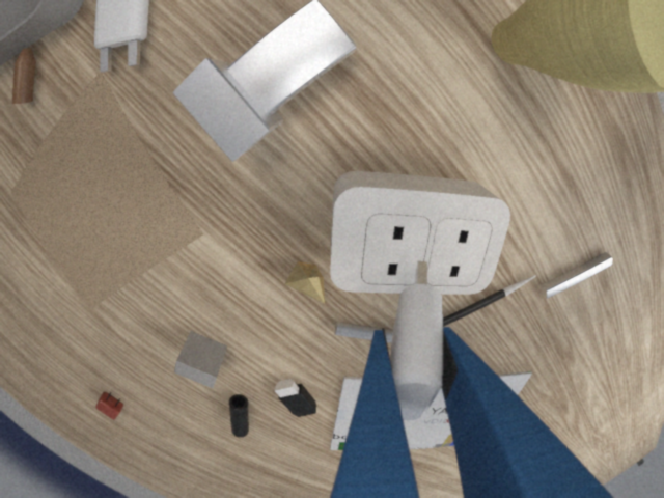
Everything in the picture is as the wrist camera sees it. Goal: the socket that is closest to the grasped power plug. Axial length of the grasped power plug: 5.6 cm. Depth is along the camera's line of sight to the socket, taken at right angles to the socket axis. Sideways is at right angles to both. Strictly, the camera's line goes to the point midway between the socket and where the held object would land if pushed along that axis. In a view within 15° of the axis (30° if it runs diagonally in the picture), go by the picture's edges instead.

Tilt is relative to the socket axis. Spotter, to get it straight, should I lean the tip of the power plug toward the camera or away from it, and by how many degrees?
Away from the camera, 7°
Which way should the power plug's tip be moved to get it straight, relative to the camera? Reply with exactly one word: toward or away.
away
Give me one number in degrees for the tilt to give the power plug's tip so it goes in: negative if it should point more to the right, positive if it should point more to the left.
+16°
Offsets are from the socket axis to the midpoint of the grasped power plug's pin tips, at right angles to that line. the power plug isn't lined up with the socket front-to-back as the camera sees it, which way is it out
forward, toward the camera
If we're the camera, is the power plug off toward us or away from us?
toward us
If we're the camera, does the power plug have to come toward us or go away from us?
away from us
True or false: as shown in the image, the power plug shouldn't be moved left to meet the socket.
False
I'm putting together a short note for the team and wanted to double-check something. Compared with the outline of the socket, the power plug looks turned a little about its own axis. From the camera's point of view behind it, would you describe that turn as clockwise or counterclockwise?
Counterclockwise
